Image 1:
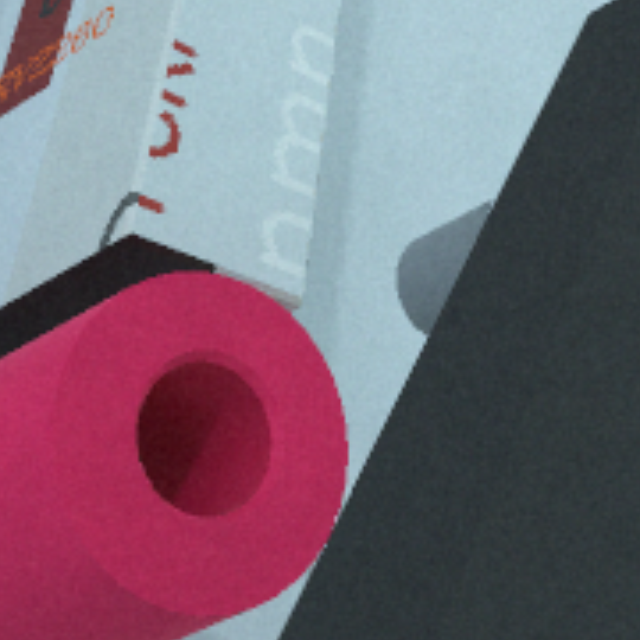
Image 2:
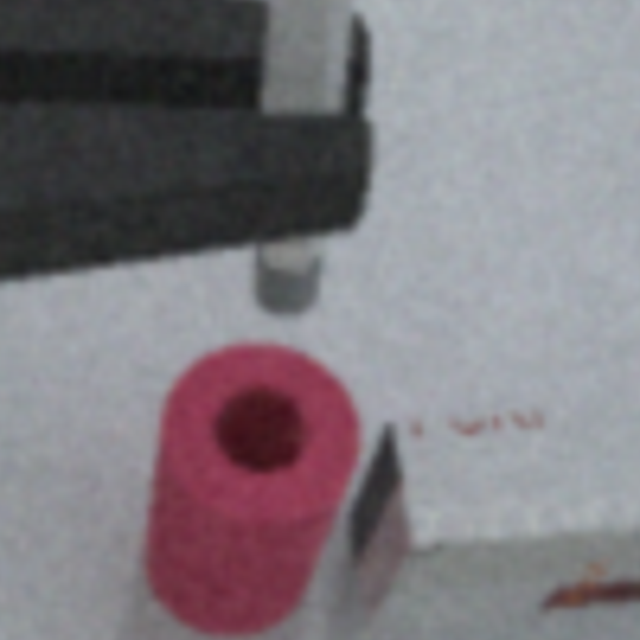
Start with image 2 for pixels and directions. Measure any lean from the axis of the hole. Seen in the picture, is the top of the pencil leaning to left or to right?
left
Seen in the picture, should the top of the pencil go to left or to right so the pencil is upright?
right
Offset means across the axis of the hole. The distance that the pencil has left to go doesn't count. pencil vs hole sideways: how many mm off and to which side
1.3 mm, left
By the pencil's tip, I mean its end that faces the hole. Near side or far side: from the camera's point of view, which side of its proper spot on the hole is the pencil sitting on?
Far side
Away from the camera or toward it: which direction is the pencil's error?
Away from the camera.
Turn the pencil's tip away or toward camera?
away
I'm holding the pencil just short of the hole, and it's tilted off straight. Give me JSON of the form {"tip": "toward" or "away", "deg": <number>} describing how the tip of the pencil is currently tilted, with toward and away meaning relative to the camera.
{"tip": "toward", "deg": 3}
